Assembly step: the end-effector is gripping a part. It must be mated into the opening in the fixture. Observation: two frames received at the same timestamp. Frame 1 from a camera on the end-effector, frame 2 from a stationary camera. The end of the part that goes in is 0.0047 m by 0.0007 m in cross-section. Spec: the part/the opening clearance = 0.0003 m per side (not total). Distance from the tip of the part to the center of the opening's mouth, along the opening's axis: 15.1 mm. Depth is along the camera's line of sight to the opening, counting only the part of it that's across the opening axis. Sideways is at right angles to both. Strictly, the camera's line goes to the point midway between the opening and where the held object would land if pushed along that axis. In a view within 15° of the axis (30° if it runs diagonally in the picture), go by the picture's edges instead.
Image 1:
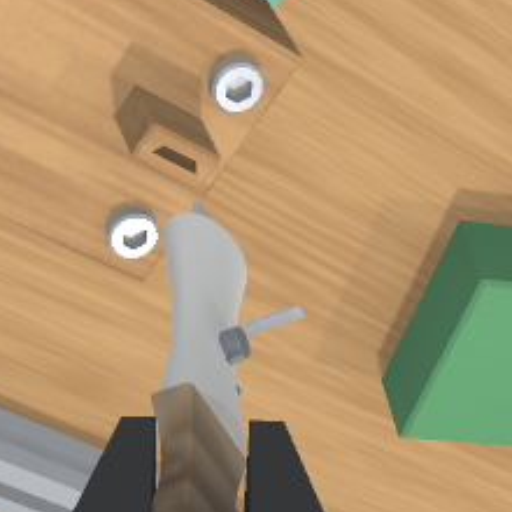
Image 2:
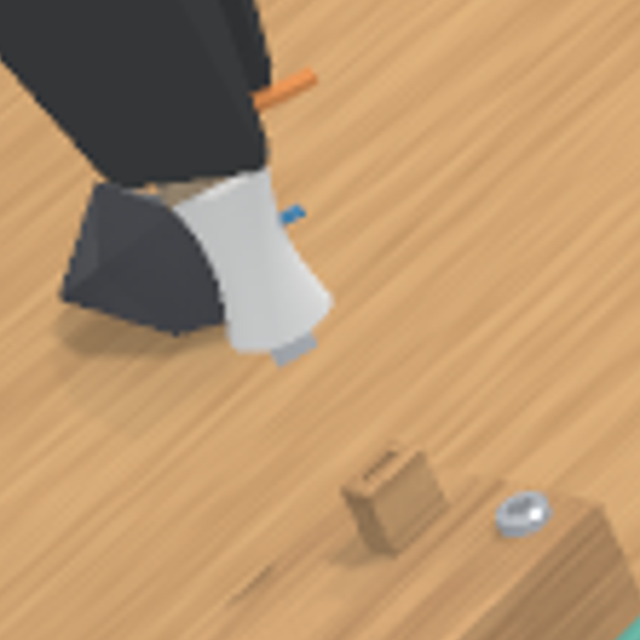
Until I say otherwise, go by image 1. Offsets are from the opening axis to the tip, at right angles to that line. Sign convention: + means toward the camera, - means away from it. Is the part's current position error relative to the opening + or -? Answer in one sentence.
The error is +.

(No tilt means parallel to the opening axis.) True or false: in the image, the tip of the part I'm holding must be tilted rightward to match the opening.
False

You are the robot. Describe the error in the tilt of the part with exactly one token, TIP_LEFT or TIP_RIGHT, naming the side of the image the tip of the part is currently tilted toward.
TIP_RIGHT

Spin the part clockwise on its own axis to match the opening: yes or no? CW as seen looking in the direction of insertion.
no

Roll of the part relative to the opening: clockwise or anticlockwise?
clockwise
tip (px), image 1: (206, 218)
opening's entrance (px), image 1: (177, 158)
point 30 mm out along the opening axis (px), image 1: (260, 331)
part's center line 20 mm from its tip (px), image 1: (202, 370)
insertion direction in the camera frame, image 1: [-0.27, -0.67, 0.69]
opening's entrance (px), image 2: (378, 465)
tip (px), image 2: (296, 355)
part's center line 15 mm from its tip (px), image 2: (251, 255)
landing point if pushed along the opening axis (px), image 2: (354, 476)
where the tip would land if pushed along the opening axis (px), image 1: (167, 137)

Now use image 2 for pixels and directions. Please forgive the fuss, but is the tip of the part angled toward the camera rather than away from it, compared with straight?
No
